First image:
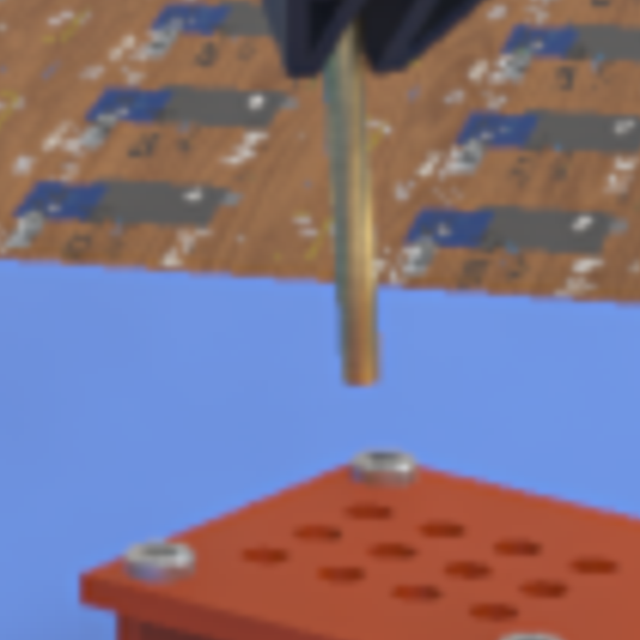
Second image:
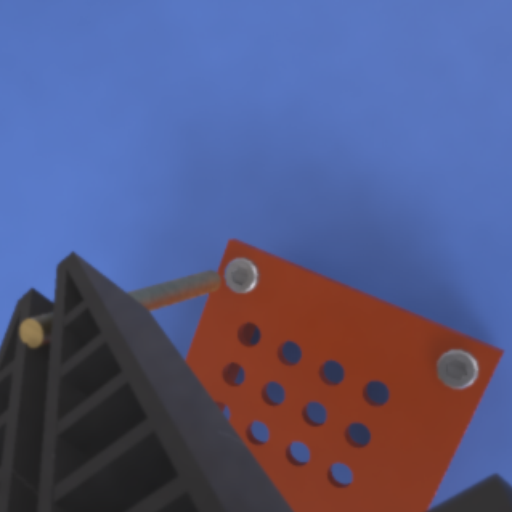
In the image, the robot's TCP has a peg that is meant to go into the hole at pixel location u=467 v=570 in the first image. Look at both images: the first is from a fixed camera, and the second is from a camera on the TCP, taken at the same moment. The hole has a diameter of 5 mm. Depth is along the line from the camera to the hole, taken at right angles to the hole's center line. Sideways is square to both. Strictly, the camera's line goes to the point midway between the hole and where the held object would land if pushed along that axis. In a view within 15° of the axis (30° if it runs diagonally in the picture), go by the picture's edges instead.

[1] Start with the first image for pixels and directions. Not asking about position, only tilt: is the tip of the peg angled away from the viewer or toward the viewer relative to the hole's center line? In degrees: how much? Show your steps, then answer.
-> If it were straight, the peg would be seen about 73° from end-on
It's seen about 71° from end-on
Its tail end leans 73 - 71 = 2° toward the viewer, so its tip points away from the viewer
Answer: 2 deg away
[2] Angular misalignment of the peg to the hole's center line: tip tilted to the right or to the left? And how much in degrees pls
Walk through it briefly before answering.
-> Tip at (361, 379)
30 mm back along its center line: (345, 101)
If it were straight, that would be at (371, 97)
The difference has a component of 25.7 px to the left
At about 9.93 px/mm, that's 25.7 / 9.93 = 2.6 mm
Its tail end leans asin(2.6 / 30) = 5° that way, so its tip points to the right
Answer: 5 deg right
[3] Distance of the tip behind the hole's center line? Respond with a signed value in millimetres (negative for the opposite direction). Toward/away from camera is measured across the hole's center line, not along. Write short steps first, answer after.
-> The first image: tip at (361, 379), hole at (467, 570)
The second image: tip at (211, 280), hole at (314, 414)
Let g be the gap along the axis, d the offset away from the first image's camera, and s the offset to the right in the first image
s ≈ -11.3 mm
In the first image it looks 19.2 mm out along the axis: 0.95 g + 0.32 d = 19.2
In the second image it looks -31.3 mm across the axis (down is positive): -0.9 d + 0.44 s = -31.3
Solving: g = 10.4 mm, d = 29.3 mm
Answer: 29.3
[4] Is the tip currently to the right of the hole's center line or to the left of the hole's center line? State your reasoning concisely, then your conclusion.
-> Tip at (361, 379), hole at (467, 570)
Gap along the axis ≈ 10.4 mm
Pushed straight in, it lands at (358, 475)
Its miss has a component of 112.7 px to the left
Scale that way ≈ 9.97 px/mm
Offset = 112.7 / 9.97 = 11.3 mm
Answer: Left
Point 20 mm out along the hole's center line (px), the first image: (475, 377)
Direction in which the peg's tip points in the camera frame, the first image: [0.05, 0.95, 0.31]
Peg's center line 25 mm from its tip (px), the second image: (142, 301)
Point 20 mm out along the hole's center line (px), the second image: (280, 437)
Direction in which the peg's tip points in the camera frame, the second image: [0.58, -0.18, 0.80]
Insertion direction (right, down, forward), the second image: [0.52, -0.12, 0.85]
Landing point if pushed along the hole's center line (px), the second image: (231, 276)
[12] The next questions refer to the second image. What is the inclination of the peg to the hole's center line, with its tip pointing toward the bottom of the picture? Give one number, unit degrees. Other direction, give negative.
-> -1
